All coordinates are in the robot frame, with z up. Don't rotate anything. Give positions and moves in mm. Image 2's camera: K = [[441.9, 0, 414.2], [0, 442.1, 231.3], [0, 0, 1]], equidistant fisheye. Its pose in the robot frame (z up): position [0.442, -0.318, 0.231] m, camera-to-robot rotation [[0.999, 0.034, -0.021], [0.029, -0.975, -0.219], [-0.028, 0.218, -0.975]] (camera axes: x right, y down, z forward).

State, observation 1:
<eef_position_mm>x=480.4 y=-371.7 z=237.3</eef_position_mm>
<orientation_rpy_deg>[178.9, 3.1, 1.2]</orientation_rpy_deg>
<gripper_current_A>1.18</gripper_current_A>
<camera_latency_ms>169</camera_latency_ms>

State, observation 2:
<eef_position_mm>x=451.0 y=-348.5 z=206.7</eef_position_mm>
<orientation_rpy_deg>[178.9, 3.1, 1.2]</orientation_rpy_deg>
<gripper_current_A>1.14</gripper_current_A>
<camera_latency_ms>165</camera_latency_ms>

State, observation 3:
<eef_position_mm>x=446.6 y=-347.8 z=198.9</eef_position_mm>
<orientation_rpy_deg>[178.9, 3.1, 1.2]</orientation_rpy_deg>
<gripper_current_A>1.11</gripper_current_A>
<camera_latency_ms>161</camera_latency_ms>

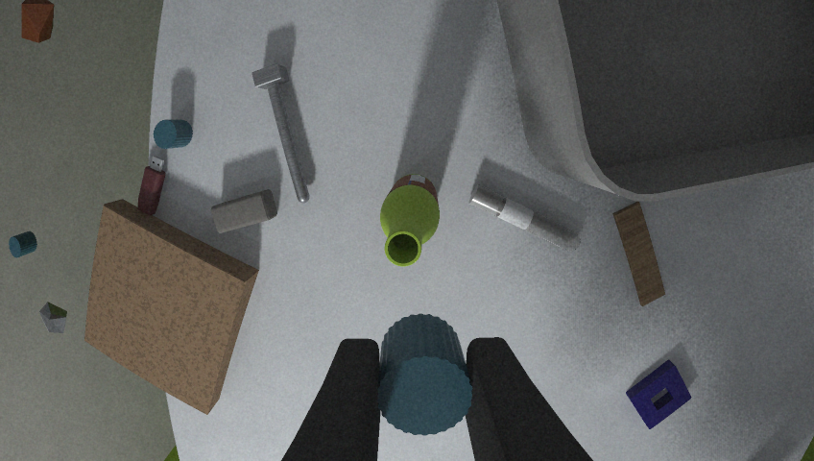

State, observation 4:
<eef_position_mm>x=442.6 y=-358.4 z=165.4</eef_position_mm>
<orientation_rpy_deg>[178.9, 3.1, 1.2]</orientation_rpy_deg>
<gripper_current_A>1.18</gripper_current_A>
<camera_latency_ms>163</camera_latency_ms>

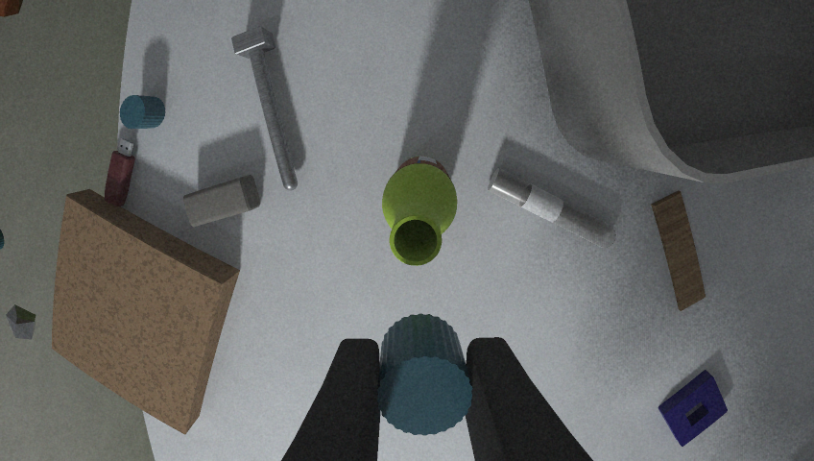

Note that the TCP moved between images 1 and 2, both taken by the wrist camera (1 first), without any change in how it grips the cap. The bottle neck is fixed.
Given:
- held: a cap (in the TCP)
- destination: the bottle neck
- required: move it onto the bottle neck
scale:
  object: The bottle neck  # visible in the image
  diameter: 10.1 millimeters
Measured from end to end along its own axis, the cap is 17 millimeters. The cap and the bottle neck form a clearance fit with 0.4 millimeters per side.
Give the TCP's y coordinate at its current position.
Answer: -358.4
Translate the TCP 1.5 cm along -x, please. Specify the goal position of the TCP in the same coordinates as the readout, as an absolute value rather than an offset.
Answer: x=427.6 y=-358.4 z=165.4
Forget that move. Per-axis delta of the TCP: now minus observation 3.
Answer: x=-4.0 y=-10.6 z=-33.5
